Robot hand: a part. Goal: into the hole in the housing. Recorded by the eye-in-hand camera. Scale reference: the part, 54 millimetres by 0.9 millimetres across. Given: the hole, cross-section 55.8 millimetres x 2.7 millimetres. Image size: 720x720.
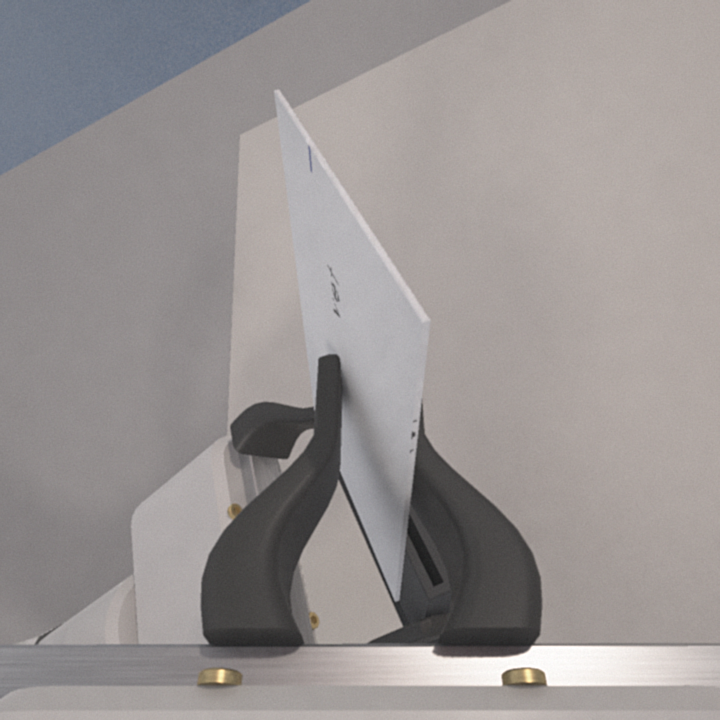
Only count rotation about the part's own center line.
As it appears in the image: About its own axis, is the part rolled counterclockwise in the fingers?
yes

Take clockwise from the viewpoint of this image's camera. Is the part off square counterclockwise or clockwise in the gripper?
counterclockwise
